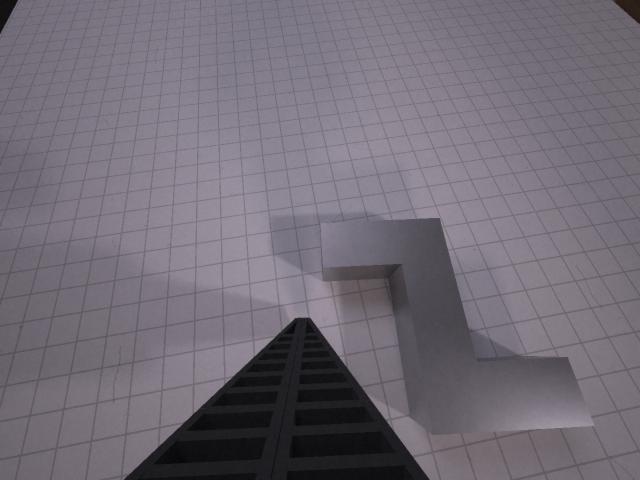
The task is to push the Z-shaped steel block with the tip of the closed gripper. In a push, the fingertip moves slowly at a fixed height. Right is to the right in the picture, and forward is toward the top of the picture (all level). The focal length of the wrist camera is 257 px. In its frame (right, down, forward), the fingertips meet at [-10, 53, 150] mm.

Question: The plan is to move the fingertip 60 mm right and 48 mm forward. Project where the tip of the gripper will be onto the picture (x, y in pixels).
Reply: [396, 253]

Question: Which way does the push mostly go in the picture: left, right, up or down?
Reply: right

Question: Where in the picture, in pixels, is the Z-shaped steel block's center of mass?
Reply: [425, 313]

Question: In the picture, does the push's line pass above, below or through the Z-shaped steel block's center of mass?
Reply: Above it

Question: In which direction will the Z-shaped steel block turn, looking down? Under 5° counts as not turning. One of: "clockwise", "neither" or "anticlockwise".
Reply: clockwise

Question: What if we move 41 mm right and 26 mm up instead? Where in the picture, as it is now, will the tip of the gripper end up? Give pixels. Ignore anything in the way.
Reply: [382, 326]
